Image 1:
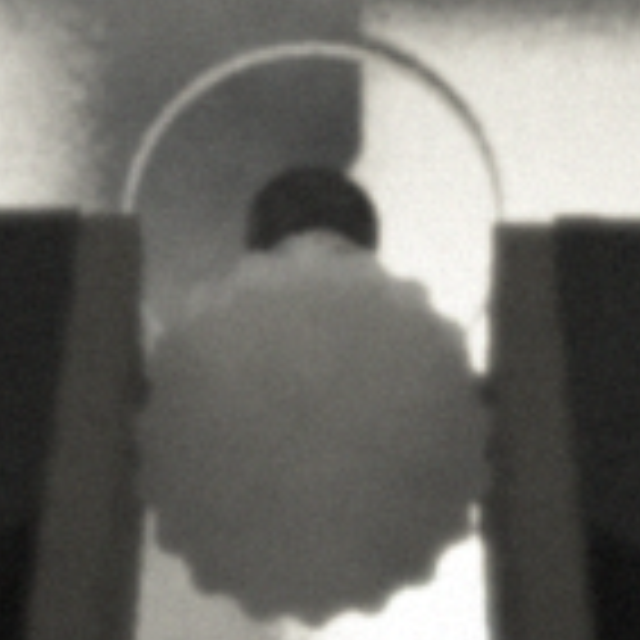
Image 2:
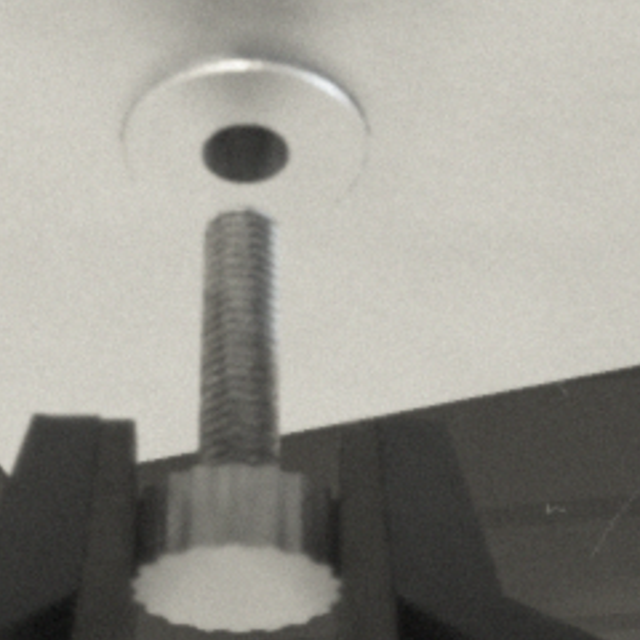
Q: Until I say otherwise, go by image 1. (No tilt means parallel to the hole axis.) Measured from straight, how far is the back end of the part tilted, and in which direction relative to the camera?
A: 5.2°, toward the camera
